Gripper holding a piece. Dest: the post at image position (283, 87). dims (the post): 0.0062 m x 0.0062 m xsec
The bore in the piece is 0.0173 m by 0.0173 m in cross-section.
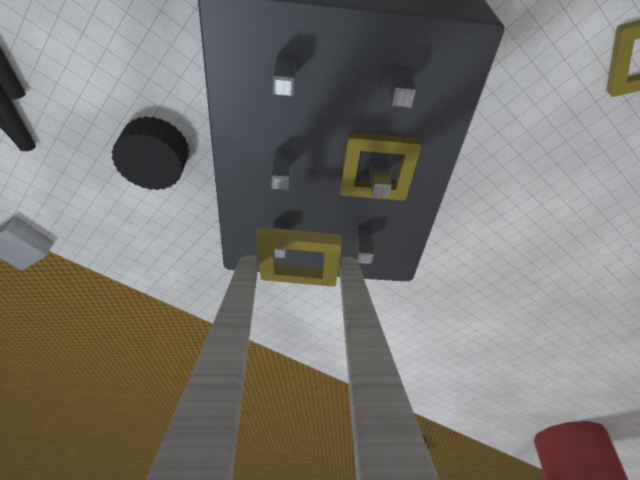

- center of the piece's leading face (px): [299, 253]
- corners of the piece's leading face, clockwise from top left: [257, 226], [342, 233], [336, 276], [263, 269]
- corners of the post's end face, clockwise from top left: [275, 79], [291, 81], [290, 95], [275, 94]
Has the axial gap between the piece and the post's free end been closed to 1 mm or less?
no
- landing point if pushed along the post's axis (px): [302, 208]
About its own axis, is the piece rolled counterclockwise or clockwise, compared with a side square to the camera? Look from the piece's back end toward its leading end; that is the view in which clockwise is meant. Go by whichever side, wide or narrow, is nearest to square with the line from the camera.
counterclockwise
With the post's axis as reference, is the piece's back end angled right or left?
left
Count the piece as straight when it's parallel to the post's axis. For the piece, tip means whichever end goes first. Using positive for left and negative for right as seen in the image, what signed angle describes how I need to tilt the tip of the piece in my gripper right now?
3°
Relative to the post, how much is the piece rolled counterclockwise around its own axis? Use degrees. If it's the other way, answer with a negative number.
3
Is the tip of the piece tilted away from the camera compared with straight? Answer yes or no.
no
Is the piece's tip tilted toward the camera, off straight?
Yes.
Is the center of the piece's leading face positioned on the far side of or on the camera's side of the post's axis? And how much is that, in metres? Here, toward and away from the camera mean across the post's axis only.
far side, 0.0483 m
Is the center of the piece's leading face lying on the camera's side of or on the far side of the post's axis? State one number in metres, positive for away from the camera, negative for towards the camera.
0.0483
